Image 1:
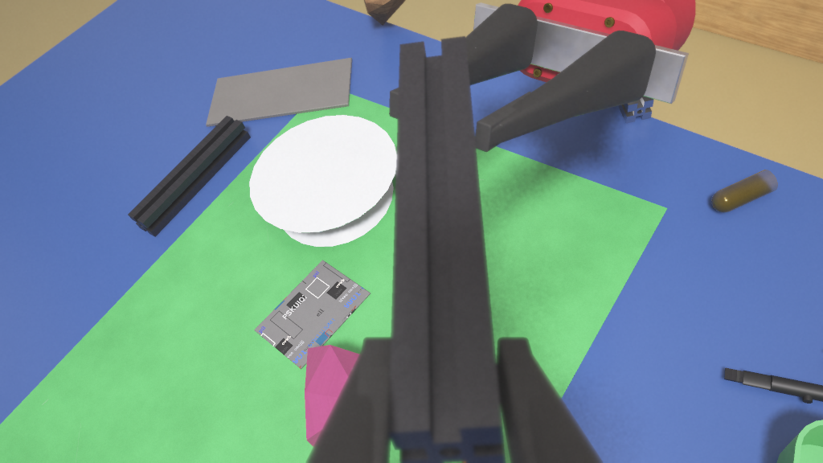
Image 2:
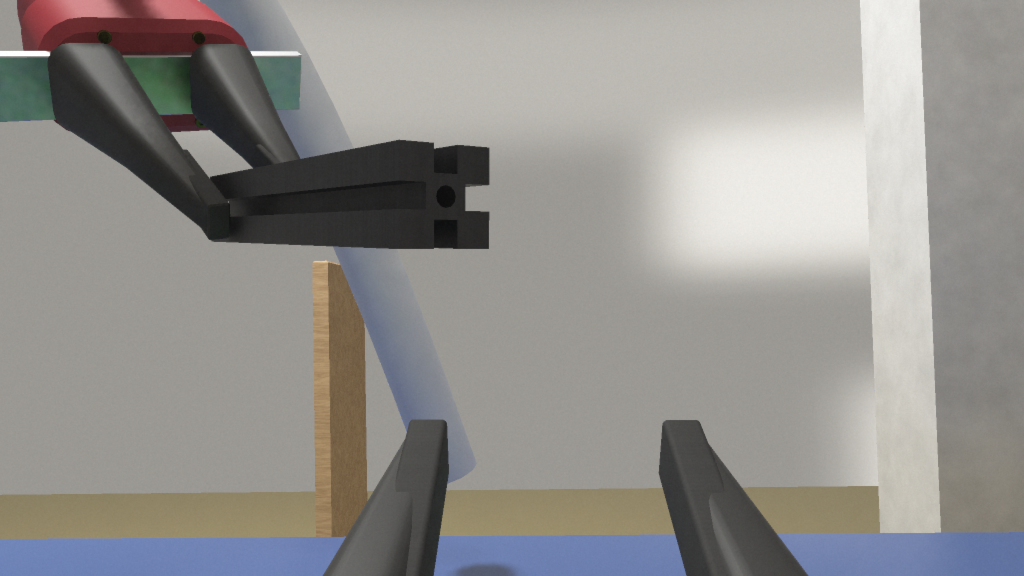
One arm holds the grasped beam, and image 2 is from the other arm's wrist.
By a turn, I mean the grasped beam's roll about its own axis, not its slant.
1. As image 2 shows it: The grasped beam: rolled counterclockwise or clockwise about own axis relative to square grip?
clockwise

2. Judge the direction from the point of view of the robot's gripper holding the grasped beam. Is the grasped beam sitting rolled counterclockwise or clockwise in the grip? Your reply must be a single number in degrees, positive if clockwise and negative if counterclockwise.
-8

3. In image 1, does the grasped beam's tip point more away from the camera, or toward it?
away
